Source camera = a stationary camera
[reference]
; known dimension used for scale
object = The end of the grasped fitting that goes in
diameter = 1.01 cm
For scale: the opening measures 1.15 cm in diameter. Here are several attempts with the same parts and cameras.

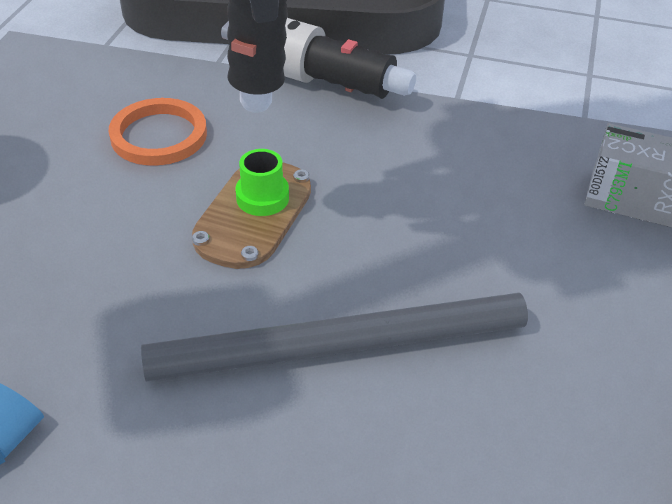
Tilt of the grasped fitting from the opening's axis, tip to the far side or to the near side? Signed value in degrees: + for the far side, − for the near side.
2

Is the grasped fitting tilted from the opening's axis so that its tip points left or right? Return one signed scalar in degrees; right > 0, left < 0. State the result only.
-3

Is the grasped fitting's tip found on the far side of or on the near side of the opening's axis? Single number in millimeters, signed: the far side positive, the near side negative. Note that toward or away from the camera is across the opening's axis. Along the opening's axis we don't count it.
-1.3

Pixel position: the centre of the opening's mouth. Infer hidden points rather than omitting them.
[260, 162]

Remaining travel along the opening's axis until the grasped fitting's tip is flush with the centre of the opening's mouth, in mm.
24.3 mm

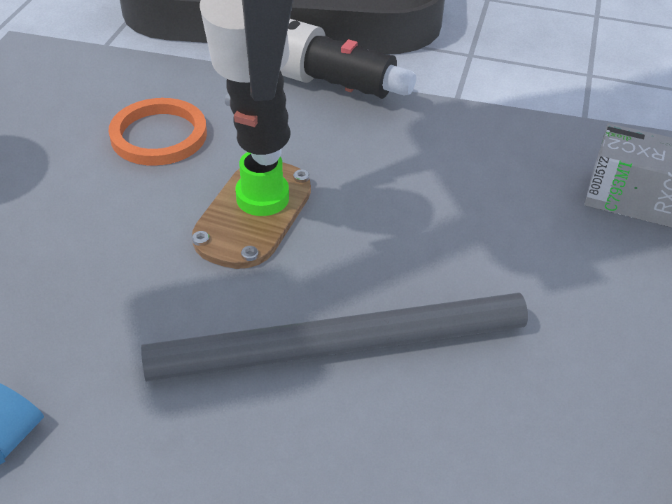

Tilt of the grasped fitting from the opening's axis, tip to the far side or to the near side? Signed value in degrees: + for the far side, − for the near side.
9

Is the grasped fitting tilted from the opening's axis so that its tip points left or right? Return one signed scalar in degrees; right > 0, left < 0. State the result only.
5

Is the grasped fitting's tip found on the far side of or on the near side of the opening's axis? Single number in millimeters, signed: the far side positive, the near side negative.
-0.4

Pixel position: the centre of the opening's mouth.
[260, 162]

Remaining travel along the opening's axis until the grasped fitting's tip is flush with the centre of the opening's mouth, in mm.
2.7 mm

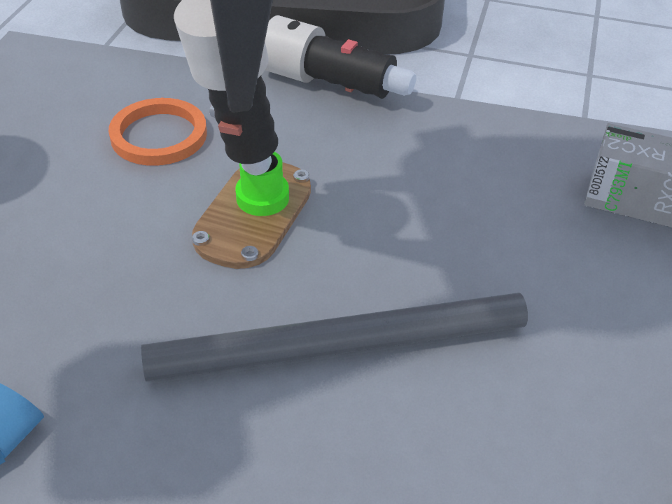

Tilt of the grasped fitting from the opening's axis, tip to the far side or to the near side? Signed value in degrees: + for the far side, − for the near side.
7

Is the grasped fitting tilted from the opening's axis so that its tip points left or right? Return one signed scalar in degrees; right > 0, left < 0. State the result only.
8

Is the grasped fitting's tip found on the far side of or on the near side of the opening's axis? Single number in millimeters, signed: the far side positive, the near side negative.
-3.2

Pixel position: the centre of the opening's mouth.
[260, 162]

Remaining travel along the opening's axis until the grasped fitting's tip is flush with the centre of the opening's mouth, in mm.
0.9 mm

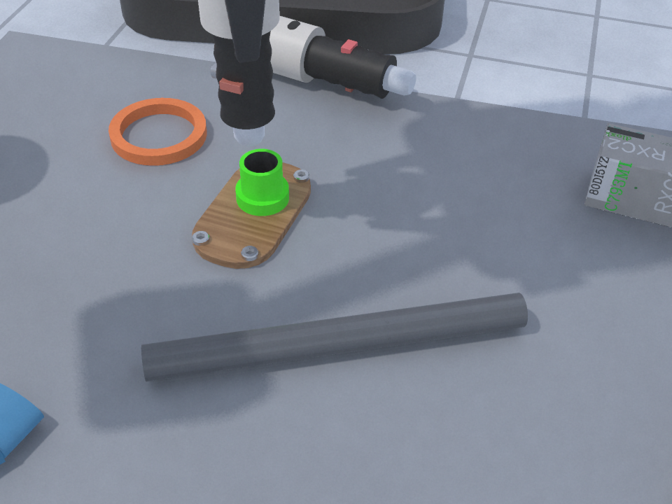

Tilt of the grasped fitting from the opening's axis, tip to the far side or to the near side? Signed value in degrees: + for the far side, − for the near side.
0

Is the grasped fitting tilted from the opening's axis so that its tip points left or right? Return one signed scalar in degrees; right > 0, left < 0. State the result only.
1

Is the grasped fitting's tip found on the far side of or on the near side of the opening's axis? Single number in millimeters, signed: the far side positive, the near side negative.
-0.6

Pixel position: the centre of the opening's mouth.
[260, 162]

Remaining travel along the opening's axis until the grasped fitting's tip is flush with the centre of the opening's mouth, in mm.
10.5 mm

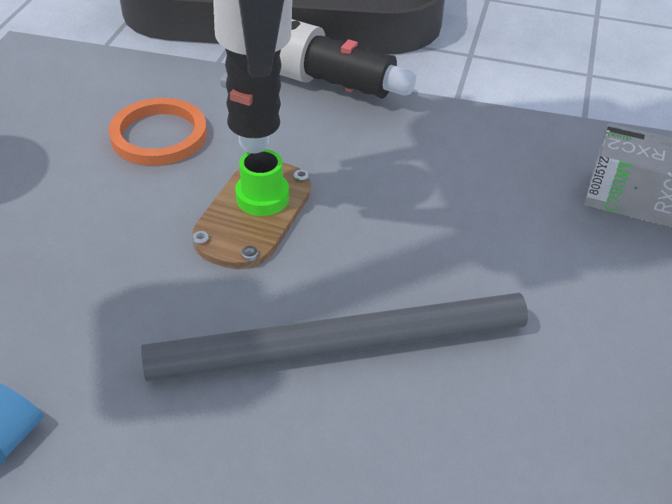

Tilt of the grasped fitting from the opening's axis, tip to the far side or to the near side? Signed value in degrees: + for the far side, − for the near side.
2

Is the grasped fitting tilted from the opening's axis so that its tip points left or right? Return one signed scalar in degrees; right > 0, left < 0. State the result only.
-2

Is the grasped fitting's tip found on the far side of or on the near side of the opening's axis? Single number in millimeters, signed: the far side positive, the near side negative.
6.4

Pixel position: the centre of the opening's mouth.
[260, 162]

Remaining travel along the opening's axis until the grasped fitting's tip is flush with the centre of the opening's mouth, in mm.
2.1 mm

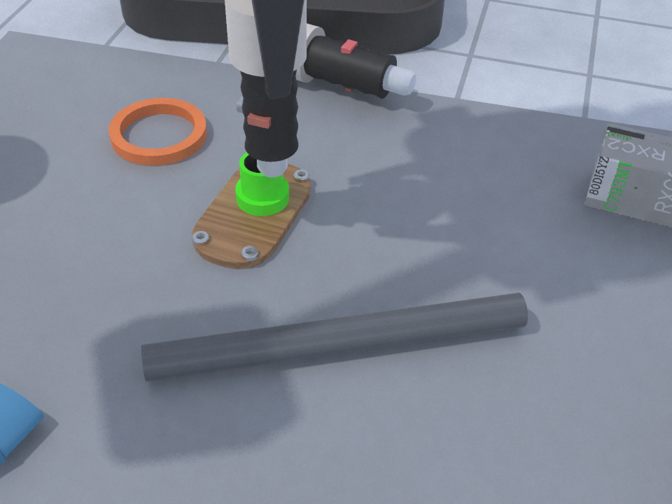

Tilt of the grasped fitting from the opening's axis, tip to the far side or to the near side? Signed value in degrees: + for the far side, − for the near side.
0

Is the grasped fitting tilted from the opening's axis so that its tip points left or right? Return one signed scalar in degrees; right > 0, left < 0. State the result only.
0

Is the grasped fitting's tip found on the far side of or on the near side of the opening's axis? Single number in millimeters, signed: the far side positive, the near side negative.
-4.4

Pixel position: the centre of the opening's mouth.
[260, 162]

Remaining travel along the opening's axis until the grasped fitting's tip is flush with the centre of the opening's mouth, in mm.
0.1 mm

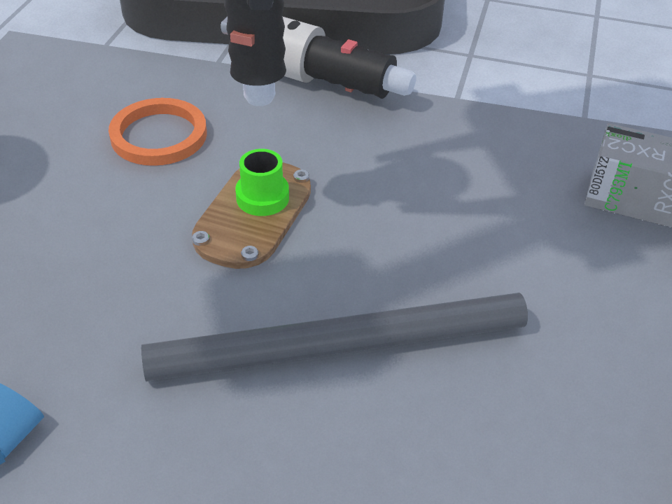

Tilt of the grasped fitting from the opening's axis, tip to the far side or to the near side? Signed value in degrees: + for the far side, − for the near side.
-2

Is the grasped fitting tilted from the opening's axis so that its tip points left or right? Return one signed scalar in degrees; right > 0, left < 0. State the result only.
0

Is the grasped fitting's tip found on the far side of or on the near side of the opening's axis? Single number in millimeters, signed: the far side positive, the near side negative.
3.5

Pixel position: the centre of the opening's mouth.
[260, 162]

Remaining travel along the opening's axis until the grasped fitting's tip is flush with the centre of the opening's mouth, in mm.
23.0 mm

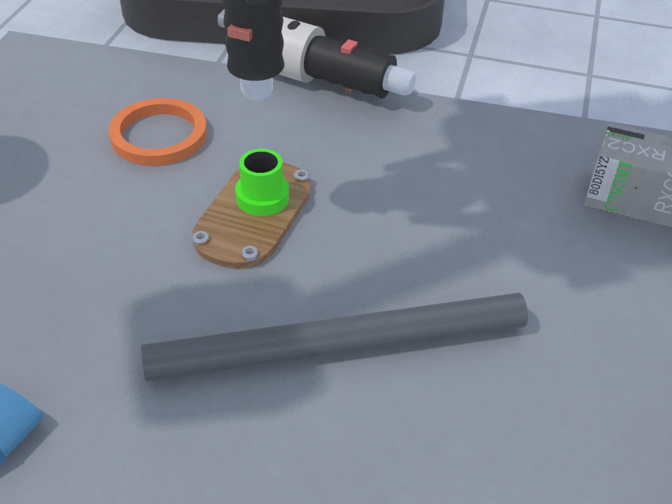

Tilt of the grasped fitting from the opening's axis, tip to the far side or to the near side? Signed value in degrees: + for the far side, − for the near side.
0

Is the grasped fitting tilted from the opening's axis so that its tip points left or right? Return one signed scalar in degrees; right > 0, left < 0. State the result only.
0

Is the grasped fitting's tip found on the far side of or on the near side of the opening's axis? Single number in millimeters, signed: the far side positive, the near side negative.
0.0

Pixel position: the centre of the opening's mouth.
[260, 162]

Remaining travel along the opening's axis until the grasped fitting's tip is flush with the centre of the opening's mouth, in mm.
27.7 mm
